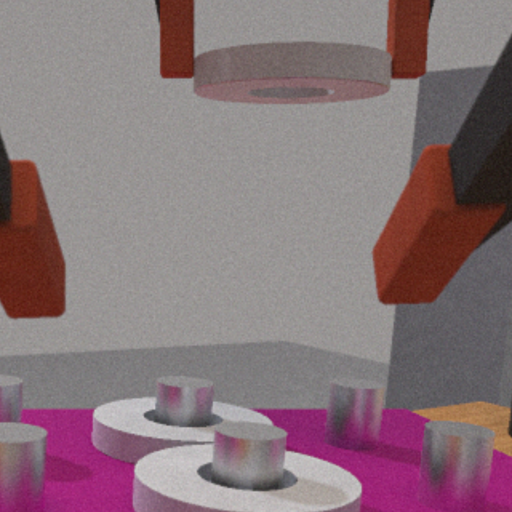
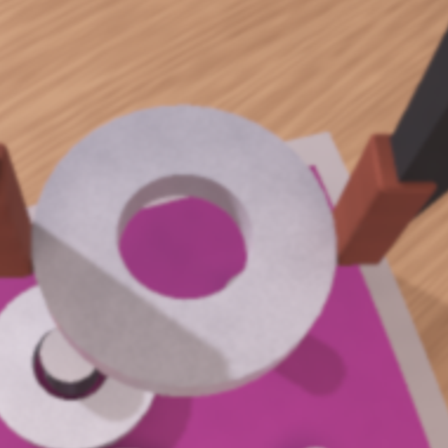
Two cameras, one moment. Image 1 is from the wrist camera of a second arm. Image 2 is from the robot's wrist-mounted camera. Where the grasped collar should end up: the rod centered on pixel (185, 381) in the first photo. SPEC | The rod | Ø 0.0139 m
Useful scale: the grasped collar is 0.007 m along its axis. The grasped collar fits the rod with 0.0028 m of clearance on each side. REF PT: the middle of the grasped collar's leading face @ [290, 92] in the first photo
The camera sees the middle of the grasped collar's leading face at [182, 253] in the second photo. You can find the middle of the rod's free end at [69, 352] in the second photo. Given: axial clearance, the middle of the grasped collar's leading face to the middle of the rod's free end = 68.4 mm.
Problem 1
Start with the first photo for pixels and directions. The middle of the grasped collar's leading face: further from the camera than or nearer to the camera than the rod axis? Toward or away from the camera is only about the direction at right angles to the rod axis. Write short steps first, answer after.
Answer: The first photo: leading end at [290, 92], rod at [185, 381]
The second photo: leading end at [182, 253], rod at [69, 352]
Let g be the gap along the axis, d the offset away from the first photo's camera, and s the offset to the right in the first photo
s ≈ 19.4 mm
In the first photo it looks 66.5 mm out along the axis: 0.98 g + 0.19 d - 0.01 s = 66.5
In the second photo it looks 12.4 mm out along the axis: 0.26 g + 0.95 d - 0.18 s = 12.4
Solving: g = 68.4 mm, d = -2.0 mm
Final answer: Nearer

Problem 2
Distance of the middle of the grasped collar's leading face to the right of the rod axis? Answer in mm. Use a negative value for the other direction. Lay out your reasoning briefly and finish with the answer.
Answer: Leading end at [290, 92], rod at [185, 381]
Gap along the axis ≈ 68.4 mm
Pushed straight on, it lands at [266, 389]
Its miss has a component of 81.0 px to the right
Scale that way ≈ 4.17 px/mm
Offset = 81.0 / 4.17 = 19.4 mm
Final answer: 19.4

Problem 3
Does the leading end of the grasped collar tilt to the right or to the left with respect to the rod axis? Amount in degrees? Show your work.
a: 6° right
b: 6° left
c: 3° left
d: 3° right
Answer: Leading end at [290, 92]
10 mm back along its center line: [291, 46]
If it were straight, that would be at [294, 46]
The difference has a component of 2.6 px to the left
At about 4.5 px/mm, that's 2.6 / 4.5 = 0.6 mm
Its upper end leans asin(0.6 / 10) = 3° that way, so its leading end points to the right
Final answer: d
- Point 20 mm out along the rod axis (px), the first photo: [190, 299]
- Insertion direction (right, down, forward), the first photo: [-0.06, 0.98, 0.17]
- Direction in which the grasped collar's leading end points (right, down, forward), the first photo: [0.00, 0.99, 0.17]
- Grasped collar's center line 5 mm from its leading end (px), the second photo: [184, 240]
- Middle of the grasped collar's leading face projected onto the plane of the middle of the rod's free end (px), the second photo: [152, 365]

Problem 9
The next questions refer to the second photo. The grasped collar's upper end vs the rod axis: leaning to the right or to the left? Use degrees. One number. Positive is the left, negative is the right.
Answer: 3

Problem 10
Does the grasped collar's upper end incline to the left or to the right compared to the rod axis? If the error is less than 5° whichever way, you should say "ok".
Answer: ok
